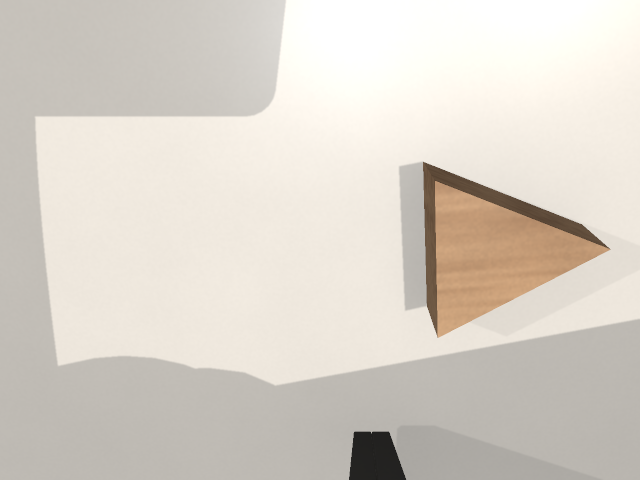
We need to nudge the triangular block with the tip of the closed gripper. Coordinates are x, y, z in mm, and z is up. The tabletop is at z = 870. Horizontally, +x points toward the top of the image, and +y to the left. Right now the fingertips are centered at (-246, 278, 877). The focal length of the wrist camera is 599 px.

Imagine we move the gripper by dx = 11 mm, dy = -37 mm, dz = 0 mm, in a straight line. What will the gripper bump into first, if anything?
Nothing
